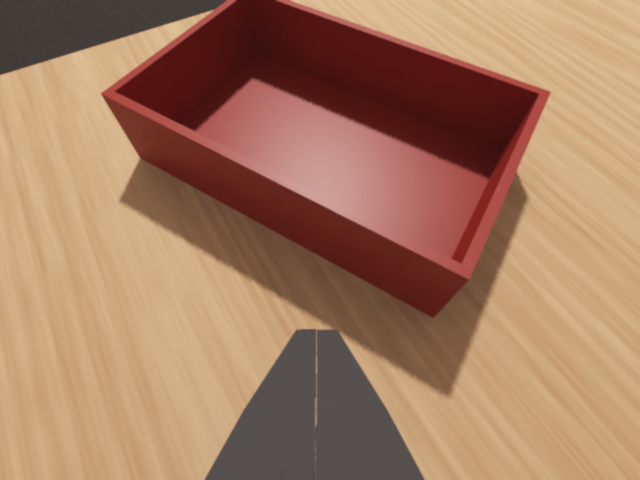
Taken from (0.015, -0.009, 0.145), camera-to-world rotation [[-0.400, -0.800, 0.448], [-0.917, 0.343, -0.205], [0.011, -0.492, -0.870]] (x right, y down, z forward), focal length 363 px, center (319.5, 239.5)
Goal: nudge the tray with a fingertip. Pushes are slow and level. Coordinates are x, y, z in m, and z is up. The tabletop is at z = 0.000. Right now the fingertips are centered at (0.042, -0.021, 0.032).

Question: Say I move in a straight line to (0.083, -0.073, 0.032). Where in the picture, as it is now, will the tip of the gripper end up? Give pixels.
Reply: (398, 186)

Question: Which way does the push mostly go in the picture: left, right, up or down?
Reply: up

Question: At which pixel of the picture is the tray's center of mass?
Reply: (326, 137)

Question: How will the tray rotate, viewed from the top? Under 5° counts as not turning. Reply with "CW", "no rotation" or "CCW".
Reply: CCW

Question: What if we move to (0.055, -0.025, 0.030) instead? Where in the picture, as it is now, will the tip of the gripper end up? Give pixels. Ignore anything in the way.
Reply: (313, 298)

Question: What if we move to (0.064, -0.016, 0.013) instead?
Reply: (283, 300)
